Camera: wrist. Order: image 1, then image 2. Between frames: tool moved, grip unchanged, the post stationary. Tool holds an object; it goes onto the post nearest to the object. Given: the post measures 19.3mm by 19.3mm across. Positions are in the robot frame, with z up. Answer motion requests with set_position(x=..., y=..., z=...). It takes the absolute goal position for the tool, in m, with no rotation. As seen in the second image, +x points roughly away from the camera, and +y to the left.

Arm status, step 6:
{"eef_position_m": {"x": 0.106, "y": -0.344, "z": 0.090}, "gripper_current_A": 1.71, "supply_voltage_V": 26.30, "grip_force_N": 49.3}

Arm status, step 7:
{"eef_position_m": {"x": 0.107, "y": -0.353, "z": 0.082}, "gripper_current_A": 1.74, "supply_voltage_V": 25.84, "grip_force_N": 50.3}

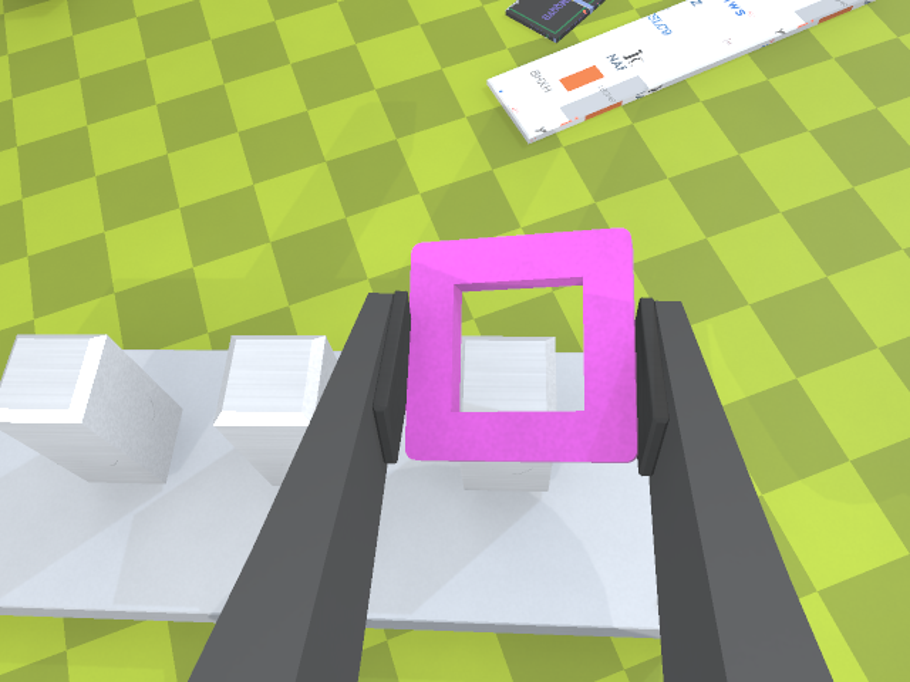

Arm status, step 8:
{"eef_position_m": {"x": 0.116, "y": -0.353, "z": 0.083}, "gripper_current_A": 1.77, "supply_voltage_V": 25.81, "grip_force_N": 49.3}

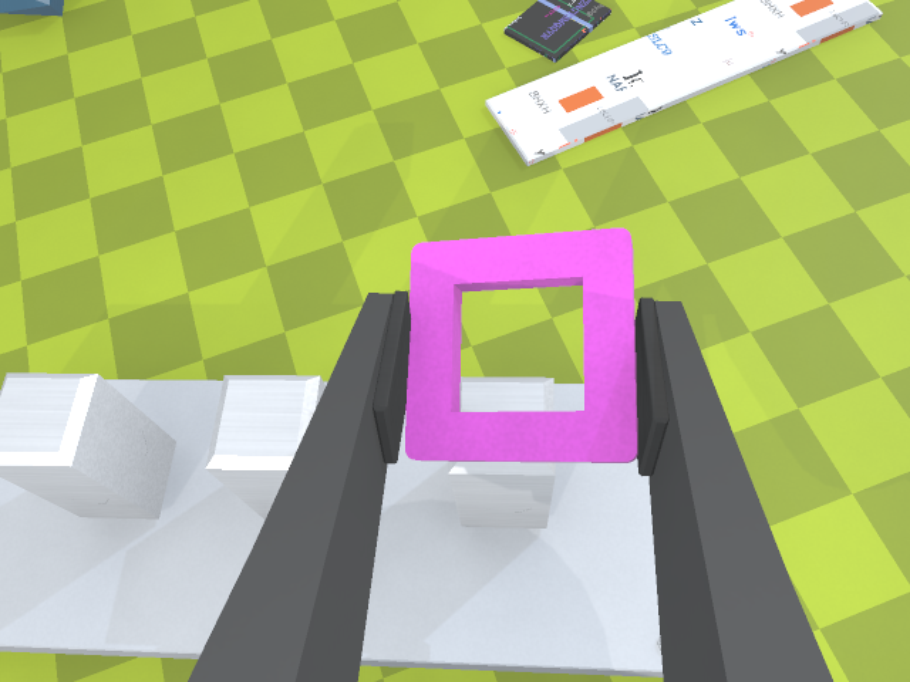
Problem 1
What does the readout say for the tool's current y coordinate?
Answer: -0.353
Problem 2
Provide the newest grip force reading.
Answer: 49.3 N
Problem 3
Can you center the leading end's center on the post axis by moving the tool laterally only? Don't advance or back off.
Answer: set_position(x=0.112, y=-0.349, z=0.083)
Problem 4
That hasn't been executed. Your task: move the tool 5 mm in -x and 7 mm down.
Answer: set_position(x=0.111, y=-0.353, z=0.076)
